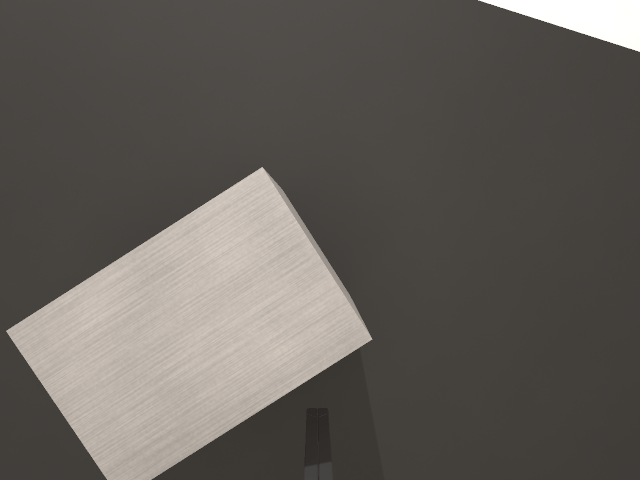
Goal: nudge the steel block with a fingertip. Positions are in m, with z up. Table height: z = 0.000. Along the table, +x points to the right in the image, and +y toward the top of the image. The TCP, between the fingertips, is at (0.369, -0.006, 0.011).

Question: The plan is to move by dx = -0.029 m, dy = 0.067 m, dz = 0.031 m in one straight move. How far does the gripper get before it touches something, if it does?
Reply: About 0.028 m
